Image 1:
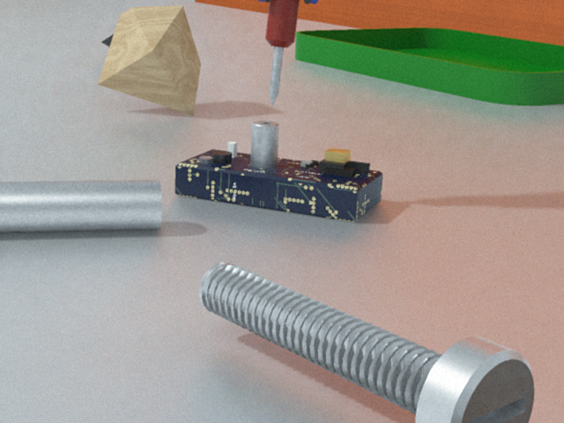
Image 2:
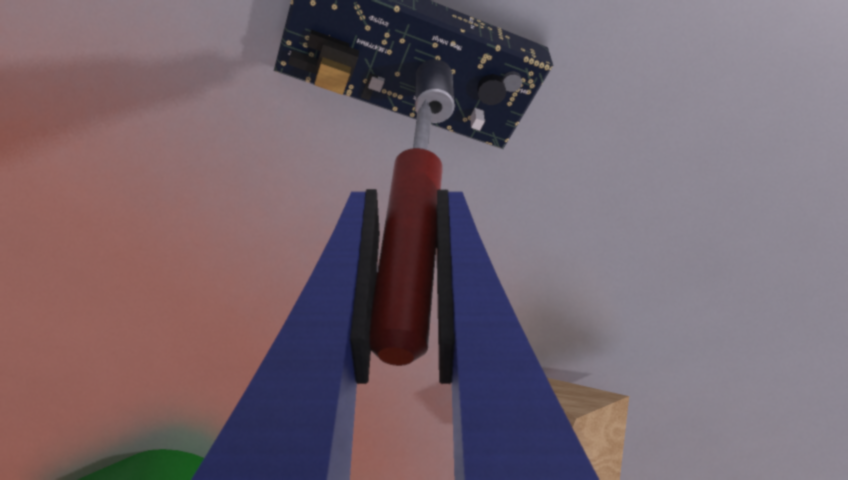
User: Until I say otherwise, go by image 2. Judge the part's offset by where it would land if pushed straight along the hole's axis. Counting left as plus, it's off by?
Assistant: 1.9 mm

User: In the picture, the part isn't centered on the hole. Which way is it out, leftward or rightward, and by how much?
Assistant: Leftward, 1.9 mm

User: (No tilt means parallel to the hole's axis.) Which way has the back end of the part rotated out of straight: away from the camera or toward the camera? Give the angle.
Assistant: Away from the camera, 5.6°

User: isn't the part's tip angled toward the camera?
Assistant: yes

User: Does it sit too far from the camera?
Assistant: No.

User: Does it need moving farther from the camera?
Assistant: Yes.

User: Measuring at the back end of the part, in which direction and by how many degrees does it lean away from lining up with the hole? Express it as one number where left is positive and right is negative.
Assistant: +4.4°

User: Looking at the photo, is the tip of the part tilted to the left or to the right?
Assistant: To the right.
